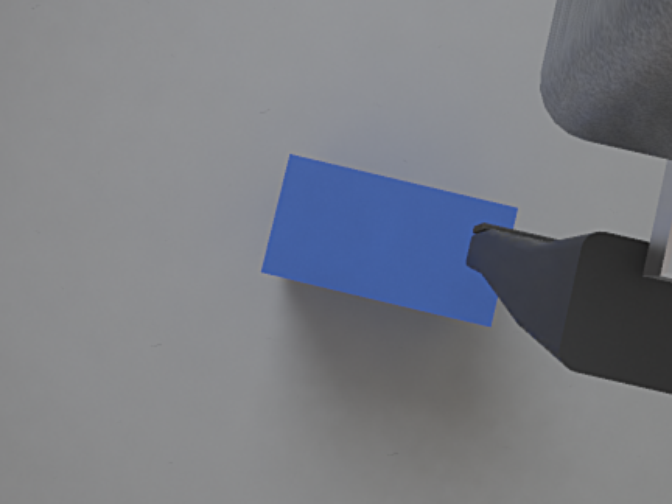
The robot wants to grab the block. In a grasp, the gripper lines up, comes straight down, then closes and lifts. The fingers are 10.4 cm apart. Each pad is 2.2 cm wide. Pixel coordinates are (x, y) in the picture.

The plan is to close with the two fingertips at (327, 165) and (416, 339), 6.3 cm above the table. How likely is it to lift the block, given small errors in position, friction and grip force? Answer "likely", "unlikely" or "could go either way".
unlikely
